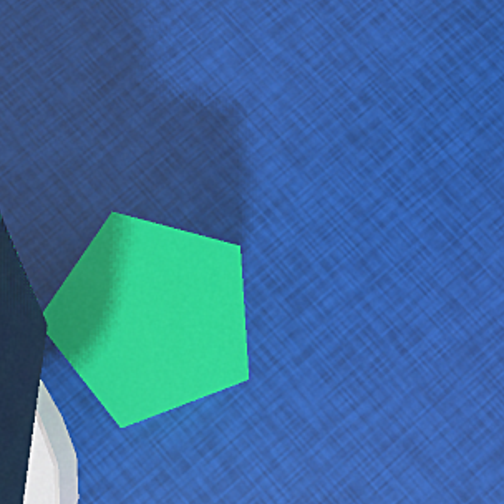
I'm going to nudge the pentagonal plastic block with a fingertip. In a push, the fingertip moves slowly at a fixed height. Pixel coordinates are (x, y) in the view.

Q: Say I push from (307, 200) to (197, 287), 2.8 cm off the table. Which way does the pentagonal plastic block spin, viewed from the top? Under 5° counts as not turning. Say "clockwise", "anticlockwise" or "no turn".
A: no turn
